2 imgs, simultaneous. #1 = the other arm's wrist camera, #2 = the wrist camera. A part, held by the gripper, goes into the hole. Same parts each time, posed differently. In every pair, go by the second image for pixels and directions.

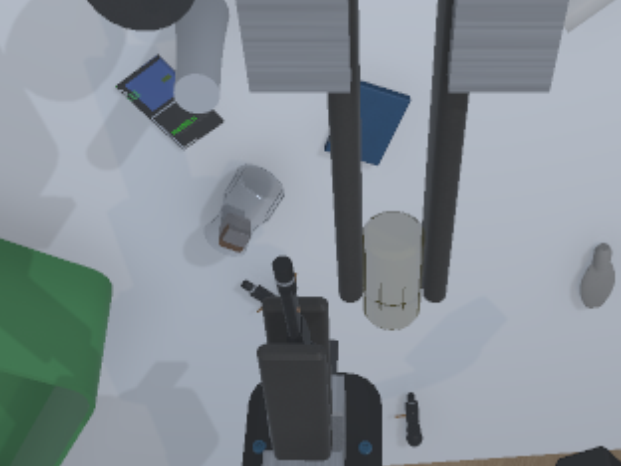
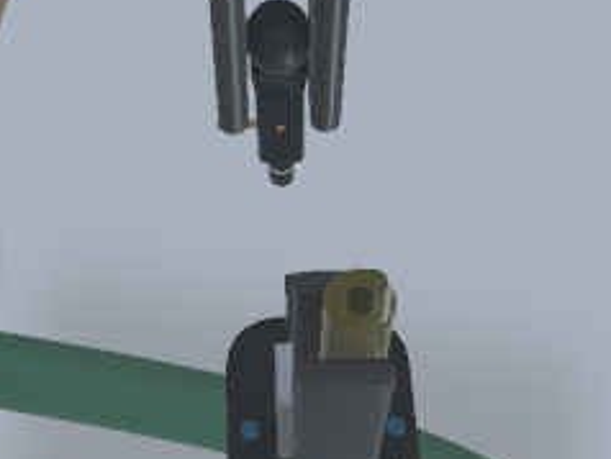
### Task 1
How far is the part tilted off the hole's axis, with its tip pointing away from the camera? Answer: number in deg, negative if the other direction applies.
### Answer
2
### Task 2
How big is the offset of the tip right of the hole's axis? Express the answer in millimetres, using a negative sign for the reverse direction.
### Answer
-15
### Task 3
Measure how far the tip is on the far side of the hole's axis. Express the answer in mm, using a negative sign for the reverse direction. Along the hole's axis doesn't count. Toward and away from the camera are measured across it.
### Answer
24
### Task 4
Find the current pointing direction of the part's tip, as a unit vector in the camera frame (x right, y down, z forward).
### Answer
[0.04, 0.54, 0.84]
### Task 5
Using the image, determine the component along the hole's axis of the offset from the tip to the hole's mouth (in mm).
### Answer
1

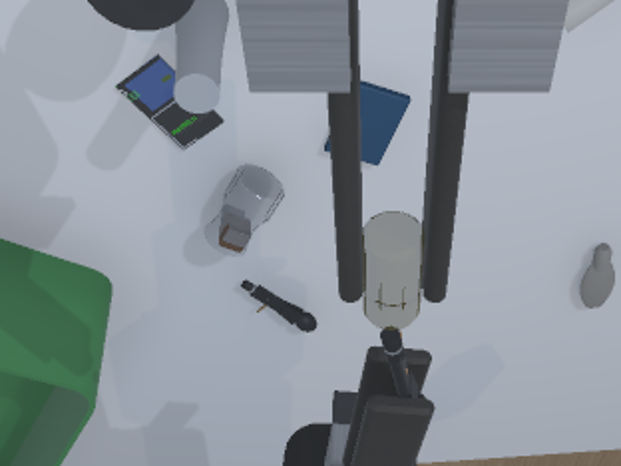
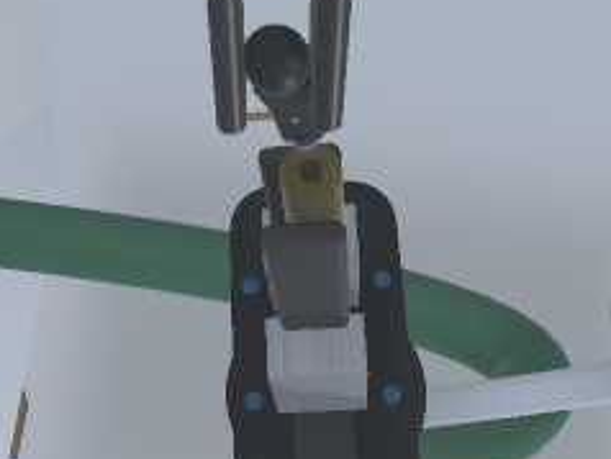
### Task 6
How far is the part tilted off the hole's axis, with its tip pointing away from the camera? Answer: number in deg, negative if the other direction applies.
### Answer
8
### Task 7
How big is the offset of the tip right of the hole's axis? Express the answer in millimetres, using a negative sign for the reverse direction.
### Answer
0
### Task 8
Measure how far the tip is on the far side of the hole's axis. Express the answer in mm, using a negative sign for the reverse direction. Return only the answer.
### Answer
0
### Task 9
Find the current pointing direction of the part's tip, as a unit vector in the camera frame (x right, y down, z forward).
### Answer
[0.16, 0.33, 0.93]
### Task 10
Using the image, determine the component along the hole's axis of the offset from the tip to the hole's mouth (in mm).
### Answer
11

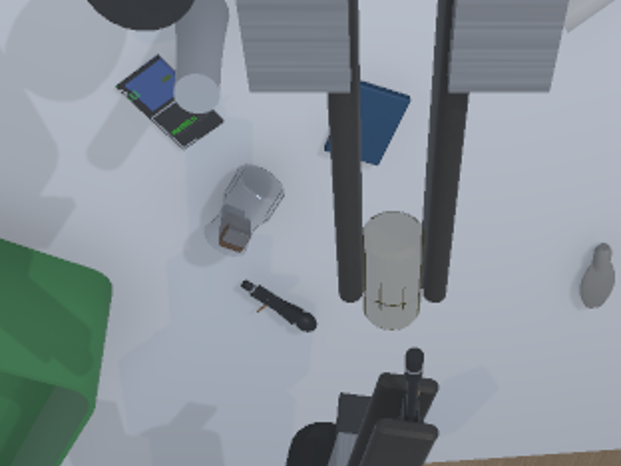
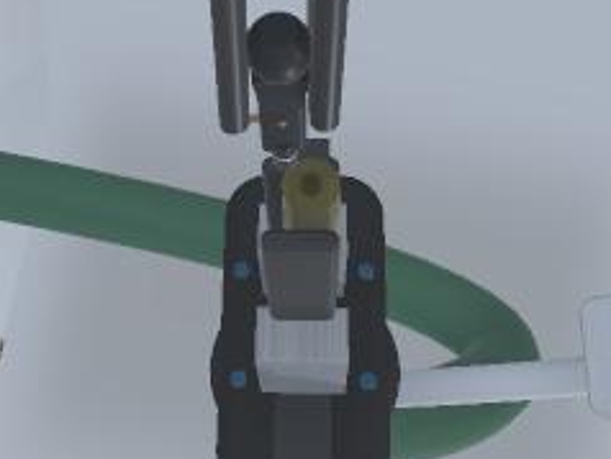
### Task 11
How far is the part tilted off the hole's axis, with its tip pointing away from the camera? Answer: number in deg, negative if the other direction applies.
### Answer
0
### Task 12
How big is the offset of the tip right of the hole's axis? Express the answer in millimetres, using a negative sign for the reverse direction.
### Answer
-5
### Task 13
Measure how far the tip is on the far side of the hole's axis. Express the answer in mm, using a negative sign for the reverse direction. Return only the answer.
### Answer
-6
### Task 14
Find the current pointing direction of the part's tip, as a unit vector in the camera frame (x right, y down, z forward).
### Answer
[0.06, 0.43, 0.90]
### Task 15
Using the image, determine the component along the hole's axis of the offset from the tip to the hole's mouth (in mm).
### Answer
28
